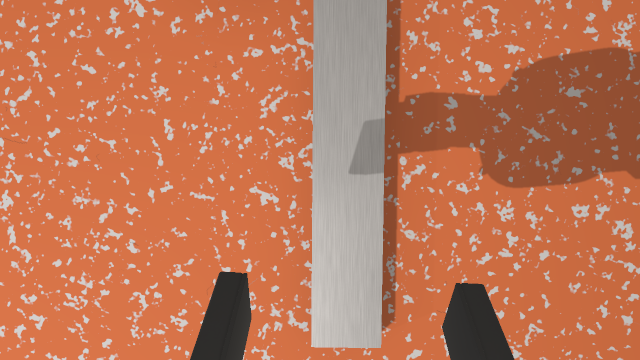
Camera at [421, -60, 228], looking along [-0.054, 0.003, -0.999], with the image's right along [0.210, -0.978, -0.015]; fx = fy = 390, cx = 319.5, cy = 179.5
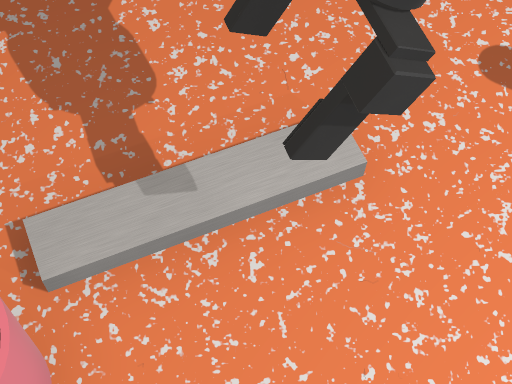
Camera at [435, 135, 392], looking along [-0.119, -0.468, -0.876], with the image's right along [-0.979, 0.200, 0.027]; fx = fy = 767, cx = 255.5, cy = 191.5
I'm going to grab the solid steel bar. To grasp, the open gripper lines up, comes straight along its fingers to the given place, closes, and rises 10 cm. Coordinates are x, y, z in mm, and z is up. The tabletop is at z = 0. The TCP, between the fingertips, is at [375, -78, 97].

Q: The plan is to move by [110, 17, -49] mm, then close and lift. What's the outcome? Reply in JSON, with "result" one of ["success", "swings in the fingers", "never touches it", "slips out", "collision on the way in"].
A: {"result": "never touches it"}

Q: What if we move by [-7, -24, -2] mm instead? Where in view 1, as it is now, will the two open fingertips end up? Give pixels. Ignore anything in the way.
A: [313, 326] and [509, 335]

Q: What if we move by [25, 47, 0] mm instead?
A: [130, 196] and [330, 205]

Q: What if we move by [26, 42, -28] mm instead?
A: [175, 190] and [340, 197]

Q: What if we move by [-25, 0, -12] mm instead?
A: [243, 347] and [423, 356]

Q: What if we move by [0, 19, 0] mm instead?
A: [195, 284] and [393, 293]

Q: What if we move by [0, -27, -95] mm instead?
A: [326, 249] and [442, 254]
